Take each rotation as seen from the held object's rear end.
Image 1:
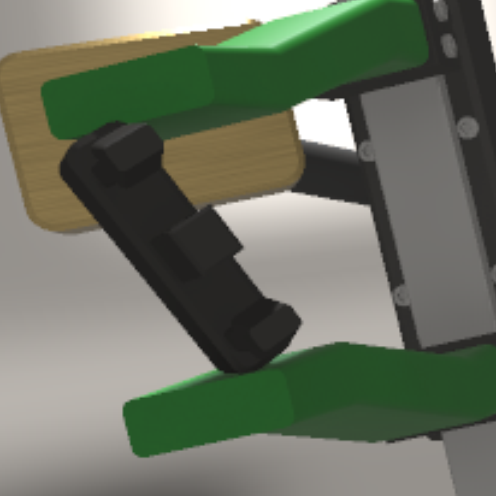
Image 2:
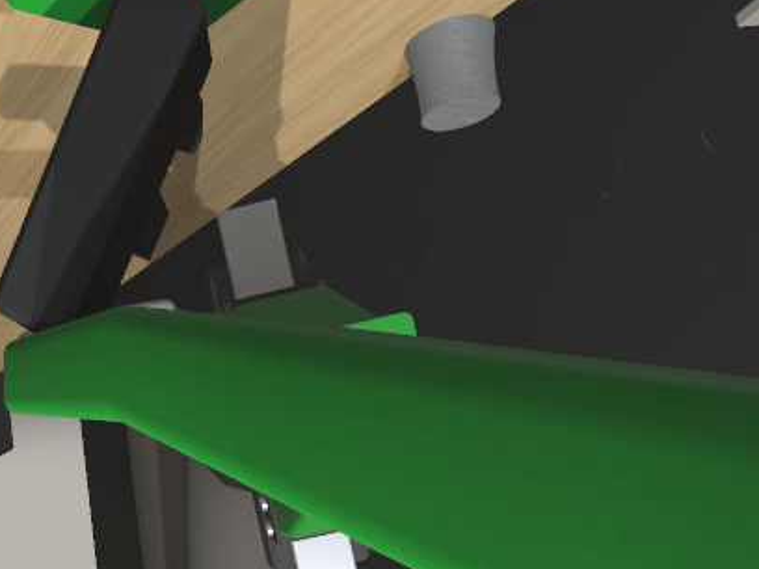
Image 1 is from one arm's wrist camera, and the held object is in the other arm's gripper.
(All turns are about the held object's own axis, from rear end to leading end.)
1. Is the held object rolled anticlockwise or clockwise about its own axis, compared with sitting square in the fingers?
Clockwise
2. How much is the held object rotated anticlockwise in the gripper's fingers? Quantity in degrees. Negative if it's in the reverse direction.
-23.2
